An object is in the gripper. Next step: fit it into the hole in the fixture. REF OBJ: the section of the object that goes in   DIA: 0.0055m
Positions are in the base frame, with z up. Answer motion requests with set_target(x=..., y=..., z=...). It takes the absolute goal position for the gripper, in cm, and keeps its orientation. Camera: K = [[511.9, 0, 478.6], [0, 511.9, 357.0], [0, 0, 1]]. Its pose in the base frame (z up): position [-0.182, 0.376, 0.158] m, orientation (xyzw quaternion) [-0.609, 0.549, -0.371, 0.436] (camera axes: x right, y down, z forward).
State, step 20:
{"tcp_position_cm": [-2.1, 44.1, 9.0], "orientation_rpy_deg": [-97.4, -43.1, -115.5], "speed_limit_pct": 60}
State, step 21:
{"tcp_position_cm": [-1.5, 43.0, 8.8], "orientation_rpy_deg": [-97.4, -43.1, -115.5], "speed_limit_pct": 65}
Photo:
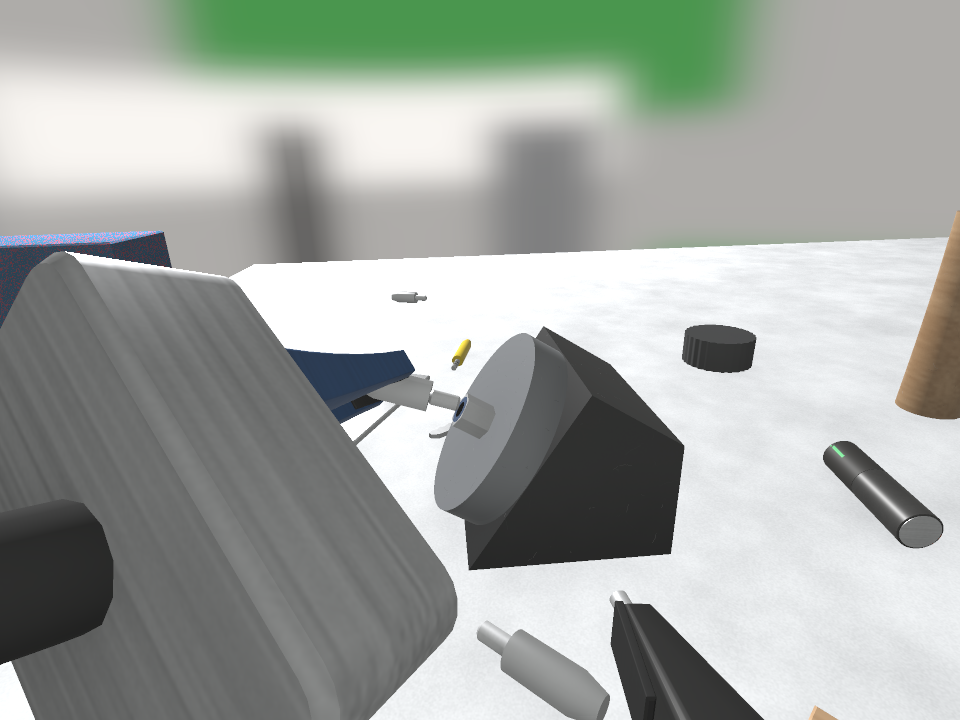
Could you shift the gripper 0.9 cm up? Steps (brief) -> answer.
Now at [-1.5, 43.0, 8.8]
Move by [0.0, 0.0, 0.9]
x: -1.5 + 0.0 = -1.5
y: 43.0 + 0.0 = 43.0
z: 8.8 + 0.9 = 9.7
So: set_target(x=-1.5, y=43.0, z=9.7)
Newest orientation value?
[-97.4, -43.1, -115.5]
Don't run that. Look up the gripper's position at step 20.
[-2.1, 44.1, 9.0]
